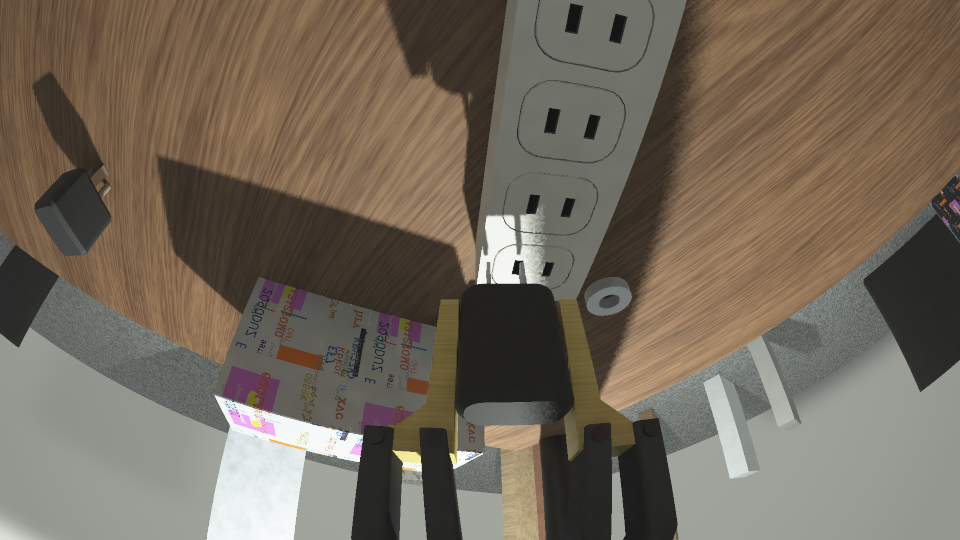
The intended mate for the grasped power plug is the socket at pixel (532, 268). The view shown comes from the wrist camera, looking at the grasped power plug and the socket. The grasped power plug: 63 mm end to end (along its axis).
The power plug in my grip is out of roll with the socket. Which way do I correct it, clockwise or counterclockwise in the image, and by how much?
Clockwise, by 6°.

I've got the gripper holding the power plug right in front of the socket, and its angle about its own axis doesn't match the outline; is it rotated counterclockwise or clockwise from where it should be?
It's rotated 6° counterclockwise from where it should be.

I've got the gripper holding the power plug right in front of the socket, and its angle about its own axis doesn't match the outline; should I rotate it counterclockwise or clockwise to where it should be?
Rotate it 6° clockwise.

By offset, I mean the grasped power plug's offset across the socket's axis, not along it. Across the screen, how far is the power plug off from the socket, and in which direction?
11.0 mm to the left

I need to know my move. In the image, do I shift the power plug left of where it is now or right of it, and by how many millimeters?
Right of it, 11.0 mm

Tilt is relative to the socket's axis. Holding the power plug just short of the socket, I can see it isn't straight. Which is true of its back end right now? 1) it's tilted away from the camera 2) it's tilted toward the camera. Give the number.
2

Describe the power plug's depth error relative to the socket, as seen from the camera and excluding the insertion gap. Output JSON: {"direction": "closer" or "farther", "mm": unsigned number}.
{"direction": "closer", "mm": 6.8}
